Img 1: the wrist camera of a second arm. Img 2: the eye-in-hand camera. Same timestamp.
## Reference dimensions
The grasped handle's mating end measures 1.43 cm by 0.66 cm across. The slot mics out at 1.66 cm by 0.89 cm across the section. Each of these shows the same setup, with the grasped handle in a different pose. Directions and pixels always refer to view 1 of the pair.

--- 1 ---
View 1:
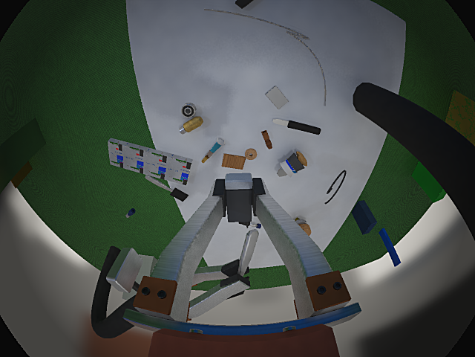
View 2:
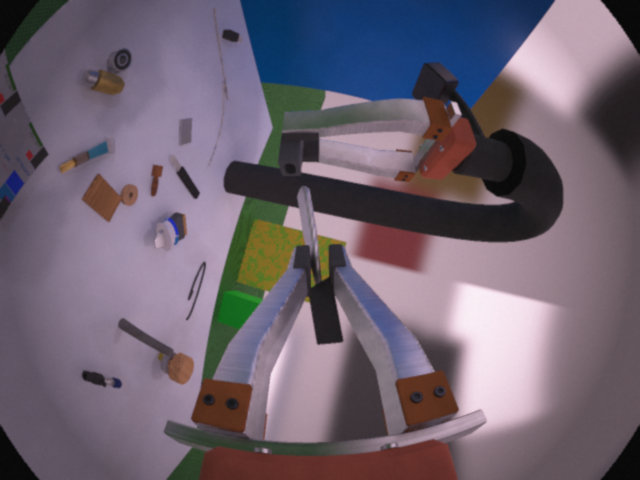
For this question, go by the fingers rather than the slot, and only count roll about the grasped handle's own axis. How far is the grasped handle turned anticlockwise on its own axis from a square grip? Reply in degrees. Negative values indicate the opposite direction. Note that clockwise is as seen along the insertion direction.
-28
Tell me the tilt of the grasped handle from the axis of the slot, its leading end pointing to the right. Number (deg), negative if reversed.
12
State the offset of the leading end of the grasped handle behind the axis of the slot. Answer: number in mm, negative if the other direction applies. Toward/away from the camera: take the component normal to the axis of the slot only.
-8.6
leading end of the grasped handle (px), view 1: [253, 230]

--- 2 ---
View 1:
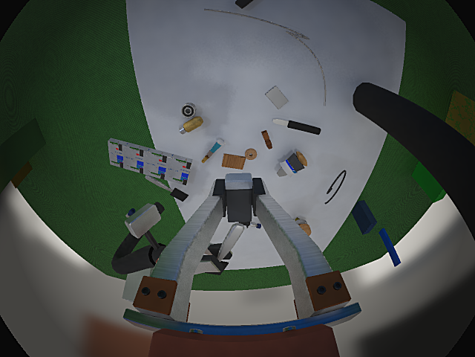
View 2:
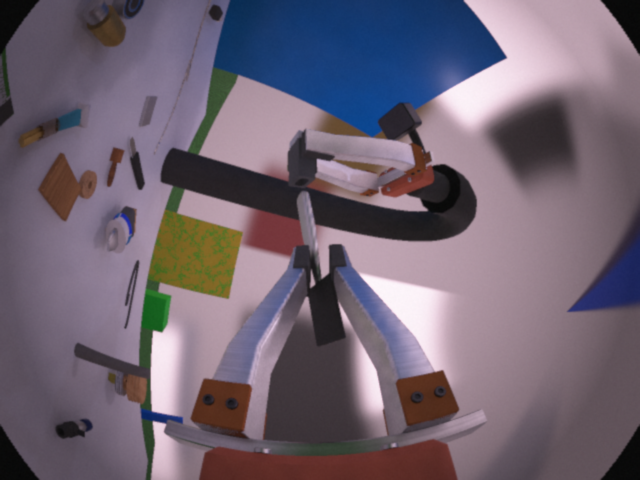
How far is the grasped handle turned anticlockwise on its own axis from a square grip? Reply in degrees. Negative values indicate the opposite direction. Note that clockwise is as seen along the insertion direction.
-29
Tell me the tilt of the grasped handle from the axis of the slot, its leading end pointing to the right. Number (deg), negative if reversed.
23
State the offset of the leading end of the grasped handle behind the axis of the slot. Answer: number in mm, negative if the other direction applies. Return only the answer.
-0.2
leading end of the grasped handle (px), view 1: [239, 224]

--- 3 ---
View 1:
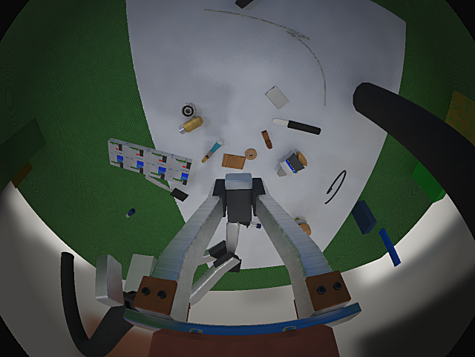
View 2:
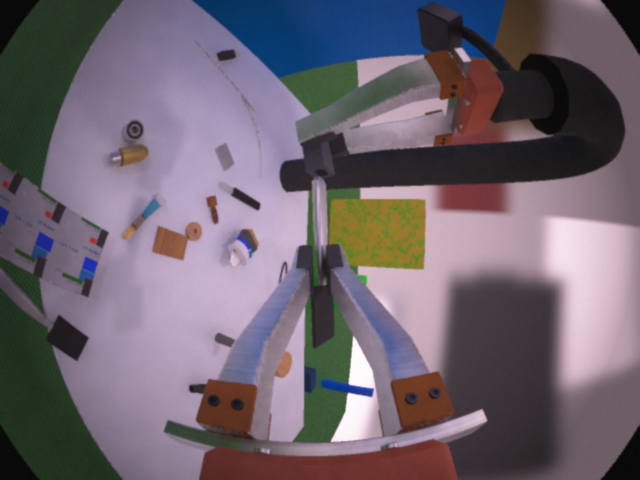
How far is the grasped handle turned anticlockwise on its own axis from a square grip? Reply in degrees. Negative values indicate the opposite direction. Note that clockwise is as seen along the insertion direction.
26
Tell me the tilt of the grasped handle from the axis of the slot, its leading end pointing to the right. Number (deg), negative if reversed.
5
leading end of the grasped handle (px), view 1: [233, 221]

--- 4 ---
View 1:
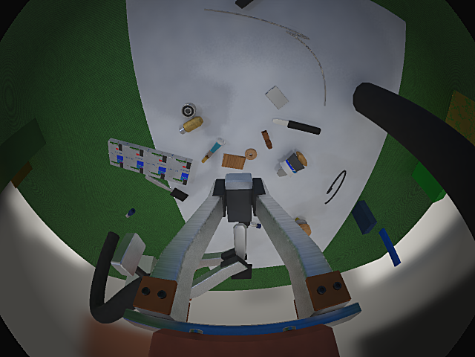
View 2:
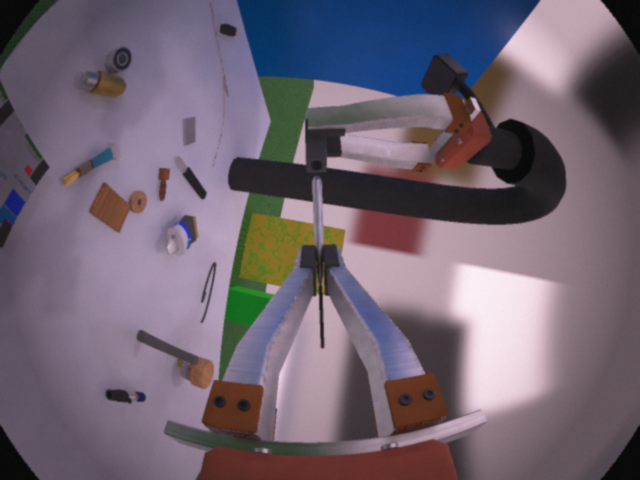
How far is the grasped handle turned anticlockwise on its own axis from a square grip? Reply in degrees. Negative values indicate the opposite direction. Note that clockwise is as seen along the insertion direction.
0
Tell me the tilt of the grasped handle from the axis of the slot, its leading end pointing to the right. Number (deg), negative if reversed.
0
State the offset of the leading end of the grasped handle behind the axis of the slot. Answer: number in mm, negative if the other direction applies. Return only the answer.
0.0
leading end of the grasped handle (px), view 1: [239, 224]
